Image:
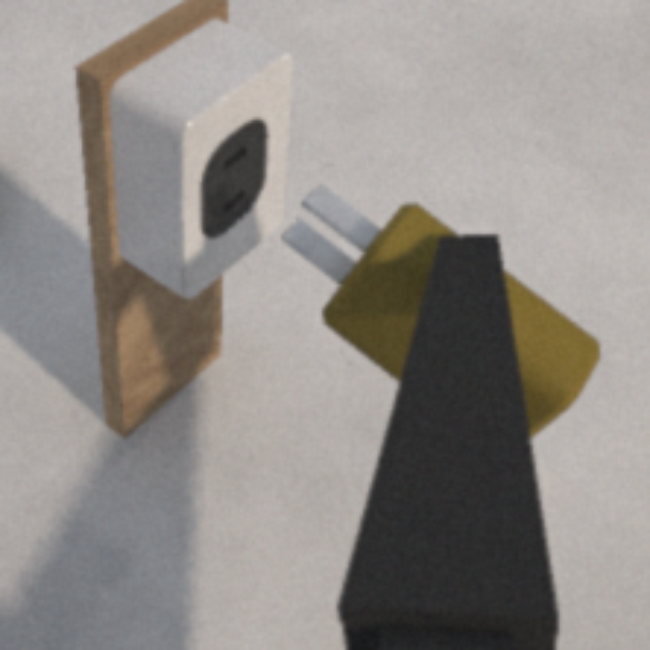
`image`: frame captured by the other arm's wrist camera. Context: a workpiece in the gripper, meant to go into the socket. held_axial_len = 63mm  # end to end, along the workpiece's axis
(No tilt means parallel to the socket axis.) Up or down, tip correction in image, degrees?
Down 8°

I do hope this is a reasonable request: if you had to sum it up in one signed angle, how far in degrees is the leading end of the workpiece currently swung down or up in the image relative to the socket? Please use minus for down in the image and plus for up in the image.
+8°

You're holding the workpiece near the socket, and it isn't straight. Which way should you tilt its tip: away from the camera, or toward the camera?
away

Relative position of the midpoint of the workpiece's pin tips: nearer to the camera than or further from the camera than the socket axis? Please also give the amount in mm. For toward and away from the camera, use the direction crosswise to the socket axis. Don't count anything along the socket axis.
nearer, 14.7 mm

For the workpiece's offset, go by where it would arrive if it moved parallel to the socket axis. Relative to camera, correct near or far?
Far
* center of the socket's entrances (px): (234, 179)
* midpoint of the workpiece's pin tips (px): (299, 210)
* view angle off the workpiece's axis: 85 degrees
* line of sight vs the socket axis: 62 degrees
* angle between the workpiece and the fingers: 72 degrees
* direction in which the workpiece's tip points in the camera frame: [-0.79, -0.61, 0.11]
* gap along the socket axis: 24.1 mm
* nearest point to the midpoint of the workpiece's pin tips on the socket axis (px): (322, 230)
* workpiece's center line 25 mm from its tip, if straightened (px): (402, 270)
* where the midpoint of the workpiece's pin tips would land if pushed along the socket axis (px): (208, 158)
